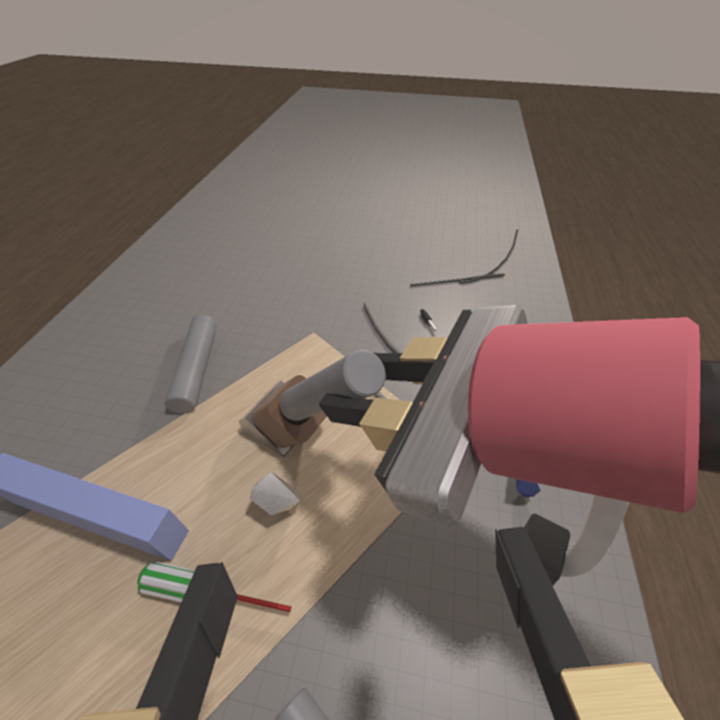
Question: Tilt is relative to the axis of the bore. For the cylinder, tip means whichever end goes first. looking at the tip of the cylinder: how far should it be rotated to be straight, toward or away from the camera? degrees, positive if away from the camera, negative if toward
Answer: -4°

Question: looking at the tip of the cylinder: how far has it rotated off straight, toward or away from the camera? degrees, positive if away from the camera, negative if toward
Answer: +4°

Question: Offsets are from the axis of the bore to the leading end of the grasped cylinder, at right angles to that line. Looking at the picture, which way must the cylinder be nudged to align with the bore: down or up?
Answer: Down

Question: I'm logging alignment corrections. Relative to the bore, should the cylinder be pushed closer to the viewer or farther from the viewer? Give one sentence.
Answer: It should be pushed farther from the viewer.
